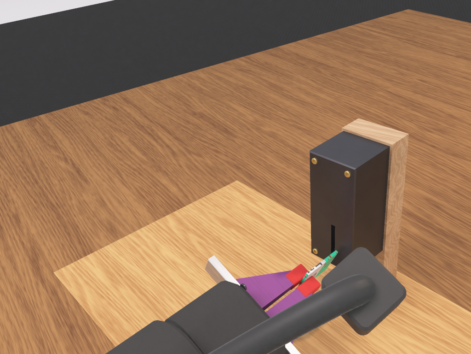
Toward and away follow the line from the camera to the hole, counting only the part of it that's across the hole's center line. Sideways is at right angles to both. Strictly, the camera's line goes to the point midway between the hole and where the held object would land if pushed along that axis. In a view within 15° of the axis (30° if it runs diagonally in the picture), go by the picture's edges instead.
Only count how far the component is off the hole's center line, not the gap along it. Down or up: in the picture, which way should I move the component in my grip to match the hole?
up

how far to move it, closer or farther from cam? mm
closer, 12 mm

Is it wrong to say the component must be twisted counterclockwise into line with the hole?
No

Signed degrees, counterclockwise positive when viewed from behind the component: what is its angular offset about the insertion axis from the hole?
-26
